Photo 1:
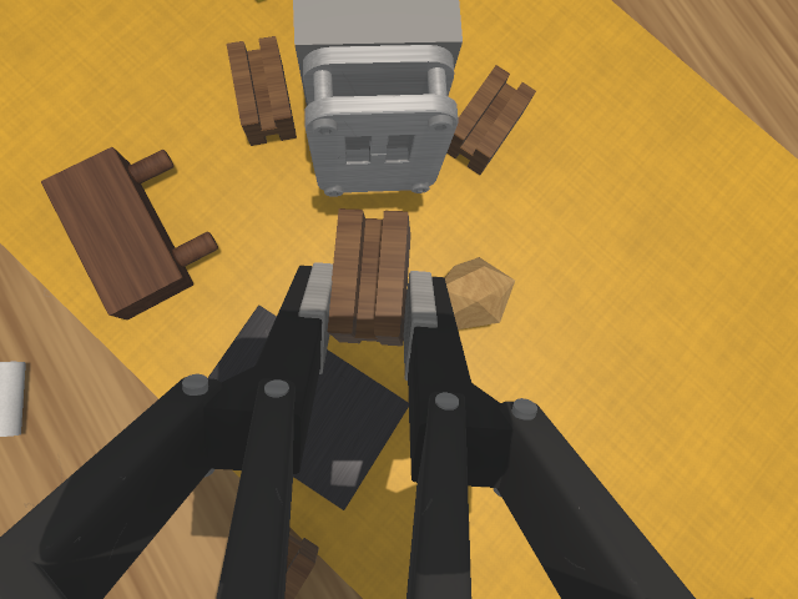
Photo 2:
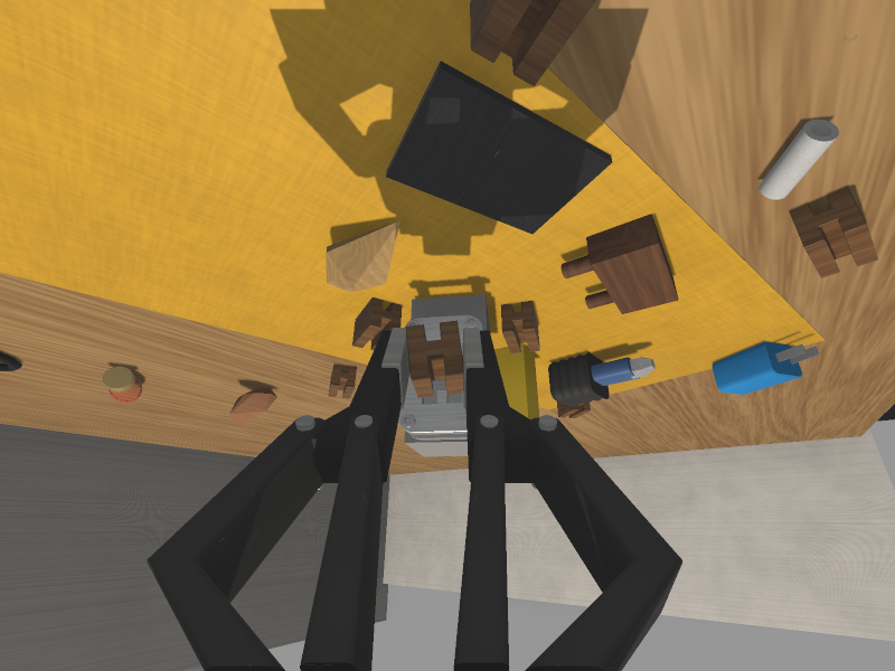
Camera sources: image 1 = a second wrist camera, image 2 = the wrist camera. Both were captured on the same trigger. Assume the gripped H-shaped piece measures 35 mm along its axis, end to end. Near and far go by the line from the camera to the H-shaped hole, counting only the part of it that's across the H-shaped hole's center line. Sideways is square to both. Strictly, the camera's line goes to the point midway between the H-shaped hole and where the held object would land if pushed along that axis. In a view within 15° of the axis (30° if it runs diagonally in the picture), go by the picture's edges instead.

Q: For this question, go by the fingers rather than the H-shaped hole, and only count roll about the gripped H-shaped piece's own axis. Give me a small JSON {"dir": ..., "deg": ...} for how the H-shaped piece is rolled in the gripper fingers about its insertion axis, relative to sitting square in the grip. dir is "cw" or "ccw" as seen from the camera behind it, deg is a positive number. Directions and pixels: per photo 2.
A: {"dir": "ccw", "deg": 7}

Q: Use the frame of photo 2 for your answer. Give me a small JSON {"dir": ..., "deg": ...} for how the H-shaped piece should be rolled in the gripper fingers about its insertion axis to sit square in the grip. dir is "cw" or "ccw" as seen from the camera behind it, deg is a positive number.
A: {"dir": "cw", "deg": 7}

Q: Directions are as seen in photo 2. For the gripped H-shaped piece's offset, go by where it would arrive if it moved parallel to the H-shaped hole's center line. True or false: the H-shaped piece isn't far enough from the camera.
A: True

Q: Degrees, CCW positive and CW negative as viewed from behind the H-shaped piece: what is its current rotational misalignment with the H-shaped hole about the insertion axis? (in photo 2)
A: 7°

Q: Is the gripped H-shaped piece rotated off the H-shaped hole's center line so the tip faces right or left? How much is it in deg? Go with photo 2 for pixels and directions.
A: 5° left

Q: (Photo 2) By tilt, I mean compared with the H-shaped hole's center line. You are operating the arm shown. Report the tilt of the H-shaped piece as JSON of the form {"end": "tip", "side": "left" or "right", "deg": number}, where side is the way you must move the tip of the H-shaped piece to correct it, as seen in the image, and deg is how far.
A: {"end": "tip", "side": "right", "deg": 5}

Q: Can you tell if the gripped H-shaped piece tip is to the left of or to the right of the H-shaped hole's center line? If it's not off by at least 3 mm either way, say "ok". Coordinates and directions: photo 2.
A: ok

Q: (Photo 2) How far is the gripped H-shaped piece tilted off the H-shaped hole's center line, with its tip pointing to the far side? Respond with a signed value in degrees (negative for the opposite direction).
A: 7

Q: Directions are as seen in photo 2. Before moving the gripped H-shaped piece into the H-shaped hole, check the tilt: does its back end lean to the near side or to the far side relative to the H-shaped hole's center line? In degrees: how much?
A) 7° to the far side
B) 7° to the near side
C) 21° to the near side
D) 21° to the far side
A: B
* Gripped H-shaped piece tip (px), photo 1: (376, 221)
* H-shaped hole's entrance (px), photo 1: (378, 150)
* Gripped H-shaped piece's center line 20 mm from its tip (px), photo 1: (371, 288)
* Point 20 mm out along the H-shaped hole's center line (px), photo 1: (382, 214)
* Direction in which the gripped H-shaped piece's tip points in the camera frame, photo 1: [0.07, -0.97, 0.22]
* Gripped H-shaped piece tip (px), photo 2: (438, 374)
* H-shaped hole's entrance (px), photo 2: (442, 383)
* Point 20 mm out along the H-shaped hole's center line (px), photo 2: (434, 369)
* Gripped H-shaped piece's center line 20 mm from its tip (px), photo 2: (436, 360)
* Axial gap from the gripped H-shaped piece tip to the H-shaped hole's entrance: 23 mm
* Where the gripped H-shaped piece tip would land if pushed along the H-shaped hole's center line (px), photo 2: (446, 389)
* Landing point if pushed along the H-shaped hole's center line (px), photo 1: (372, 145)

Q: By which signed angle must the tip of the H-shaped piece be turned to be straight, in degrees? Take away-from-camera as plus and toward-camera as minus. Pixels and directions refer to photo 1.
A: -4°

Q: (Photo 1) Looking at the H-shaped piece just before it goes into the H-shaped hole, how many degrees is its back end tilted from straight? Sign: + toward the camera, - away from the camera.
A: +4°

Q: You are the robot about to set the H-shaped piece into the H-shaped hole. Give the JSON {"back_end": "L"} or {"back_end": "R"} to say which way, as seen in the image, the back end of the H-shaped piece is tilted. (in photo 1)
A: {"back_end": "L"}

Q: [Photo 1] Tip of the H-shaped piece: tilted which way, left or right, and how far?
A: 8° to the right
